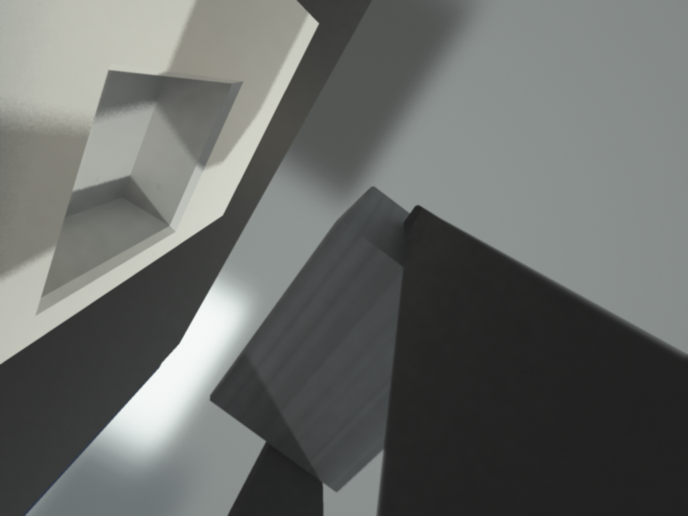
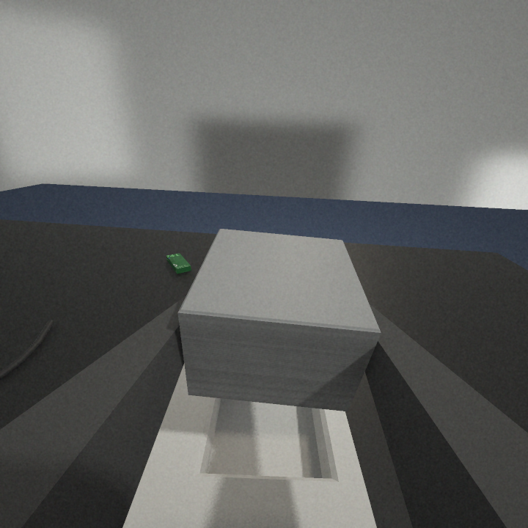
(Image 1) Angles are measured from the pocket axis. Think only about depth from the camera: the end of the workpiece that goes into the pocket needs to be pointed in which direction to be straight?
Toward the camera

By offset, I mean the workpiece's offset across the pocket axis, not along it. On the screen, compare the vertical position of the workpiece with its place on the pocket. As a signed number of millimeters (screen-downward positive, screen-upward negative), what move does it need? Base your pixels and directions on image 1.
-1.0 mm

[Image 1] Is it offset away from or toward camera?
Toward

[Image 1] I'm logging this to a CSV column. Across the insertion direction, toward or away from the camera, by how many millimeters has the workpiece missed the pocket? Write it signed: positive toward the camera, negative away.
1.7

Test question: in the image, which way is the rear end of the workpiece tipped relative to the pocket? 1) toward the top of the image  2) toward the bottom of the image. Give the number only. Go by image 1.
2

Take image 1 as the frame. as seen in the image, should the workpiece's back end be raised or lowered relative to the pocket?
it should be raised.
